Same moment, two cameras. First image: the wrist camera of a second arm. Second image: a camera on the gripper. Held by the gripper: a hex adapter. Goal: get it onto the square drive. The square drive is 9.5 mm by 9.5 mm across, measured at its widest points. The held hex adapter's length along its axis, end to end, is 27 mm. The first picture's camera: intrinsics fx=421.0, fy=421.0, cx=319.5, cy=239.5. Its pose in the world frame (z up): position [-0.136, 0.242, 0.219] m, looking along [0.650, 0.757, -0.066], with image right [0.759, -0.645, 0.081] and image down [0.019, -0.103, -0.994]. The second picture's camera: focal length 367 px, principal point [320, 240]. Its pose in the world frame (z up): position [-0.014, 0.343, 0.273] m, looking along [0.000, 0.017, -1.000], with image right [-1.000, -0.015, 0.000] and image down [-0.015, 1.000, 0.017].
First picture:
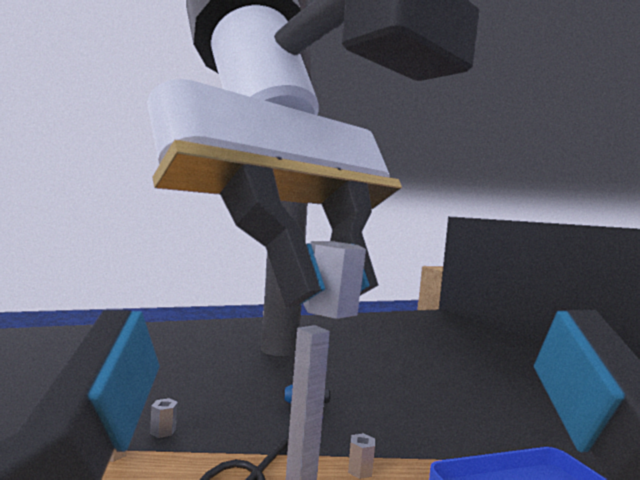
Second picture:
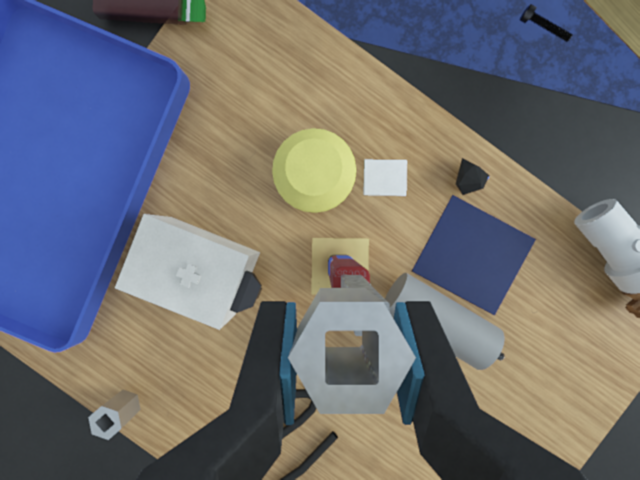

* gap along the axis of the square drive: 6.9 mm
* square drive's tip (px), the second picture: [371, 319]
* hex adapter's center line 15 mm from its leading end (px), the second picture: [347, 341]
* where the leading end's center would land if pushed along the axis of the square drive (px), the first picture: [328, 326]
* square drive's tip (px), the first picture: [313, 329]
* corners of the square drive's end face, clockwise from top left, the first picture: [296, 327], [315, 325], [330, 331], [311, 334]
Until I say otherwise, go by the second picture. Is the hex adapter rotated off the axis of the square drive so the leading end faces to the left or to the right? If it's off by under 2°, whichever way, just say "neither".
neither
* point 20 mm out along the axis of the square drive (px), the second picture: [384, 340]
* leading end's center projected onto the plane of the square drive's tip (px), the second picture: [341, 321]
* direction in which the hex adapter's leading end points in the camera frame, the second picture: [0.00, 0.03, 1.00]
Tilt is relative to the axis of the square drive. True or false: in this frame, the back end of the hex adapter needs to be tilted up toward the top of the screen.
False
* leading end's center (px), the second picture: [342, 327]
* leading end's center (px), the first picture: [329, 310]
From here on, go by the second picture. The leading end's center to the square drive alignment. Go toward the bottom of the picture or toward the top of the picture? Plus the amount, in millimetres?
0.6 mm up
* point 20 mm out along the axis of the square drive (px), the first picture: [317, 279]
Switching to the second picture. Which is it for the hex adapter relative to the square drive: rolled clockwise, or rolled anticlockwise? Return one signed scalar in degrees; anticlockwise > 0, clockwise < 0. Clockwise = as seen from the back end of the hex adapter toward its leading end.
1
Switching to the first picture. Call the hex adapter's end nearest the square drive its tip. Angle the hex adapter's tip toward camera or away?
toward
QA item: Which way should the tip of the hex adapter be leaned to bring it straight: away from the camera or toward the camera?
The tip should be leaned 2° toward the camera.
